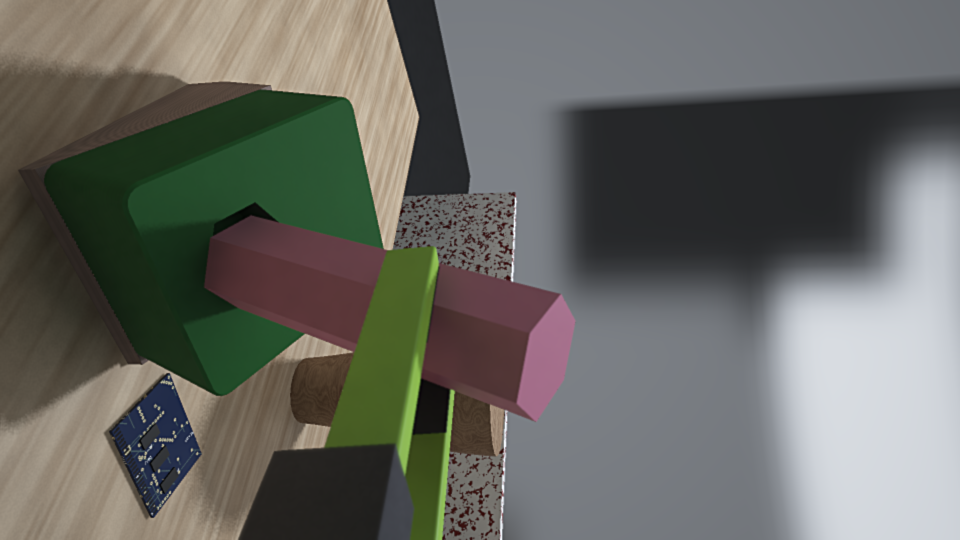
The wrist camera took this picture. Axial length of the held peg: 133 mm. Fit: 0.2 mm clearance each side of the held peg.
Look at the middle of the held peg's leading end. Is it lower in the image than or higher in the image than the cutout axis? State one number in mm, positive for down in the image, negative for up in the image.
5
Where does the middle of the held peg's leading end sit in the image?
[244, 262]
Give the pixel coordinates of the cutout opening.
[248, 249]
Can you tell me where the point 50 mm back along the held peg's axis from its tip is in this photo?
[335, 291]
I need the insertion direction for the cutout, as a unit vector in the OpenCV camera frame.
[-0.85, -0.21, 0.49]
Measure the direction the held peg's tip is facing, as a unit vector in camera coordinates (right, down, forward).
[-0.85, -0.20, 0.49]
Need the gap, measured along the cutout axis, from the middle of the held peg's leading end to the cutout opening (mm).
0 mm
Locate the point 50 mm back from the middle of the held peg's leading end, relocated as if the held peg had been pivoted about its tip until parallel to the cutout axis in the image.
[335, 292]
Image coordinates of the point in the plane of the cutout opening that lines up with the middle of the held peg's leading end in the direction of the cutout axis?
[244, 262]
